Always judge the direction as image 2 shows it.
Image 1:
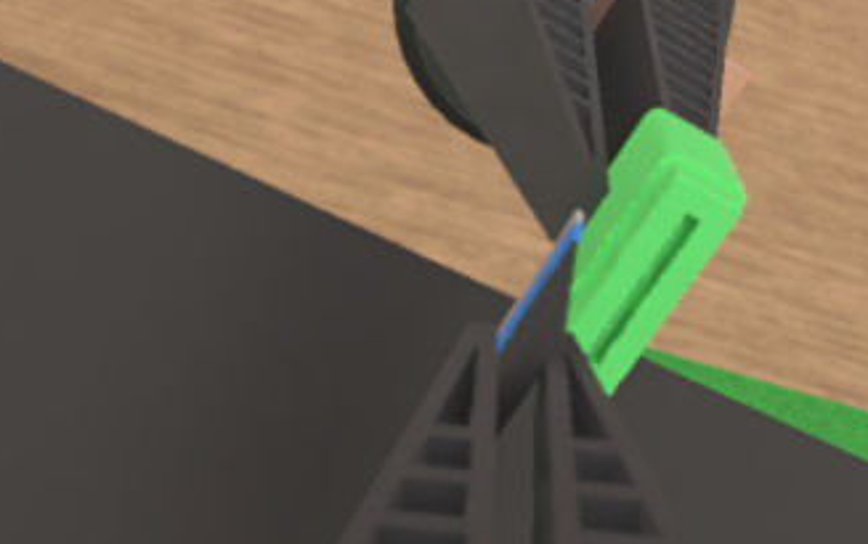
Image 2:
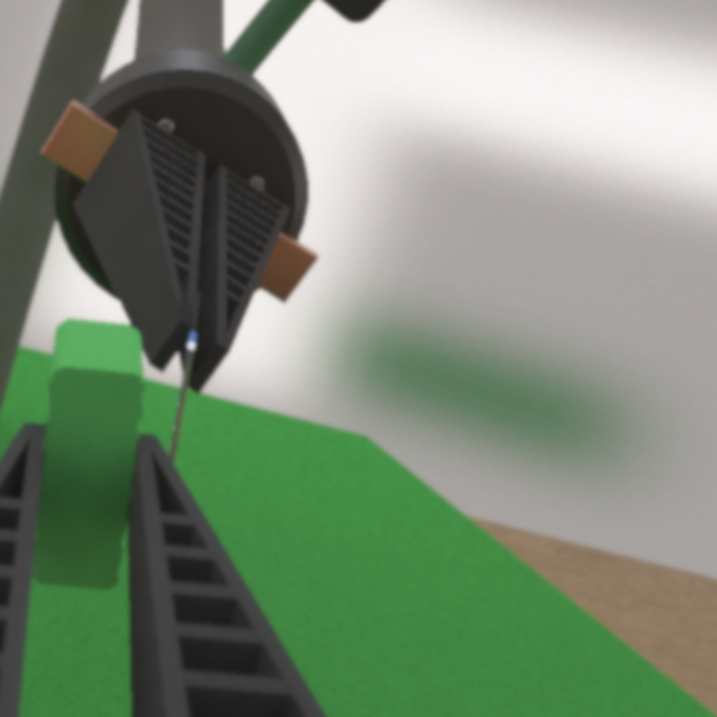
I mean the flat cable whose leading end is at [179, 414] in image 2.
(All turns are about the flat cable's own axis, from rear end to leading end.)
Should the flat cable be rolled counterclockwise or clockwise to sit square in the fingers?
Clockwise
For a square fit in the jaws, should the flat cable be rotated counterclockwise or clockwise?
Clockwise
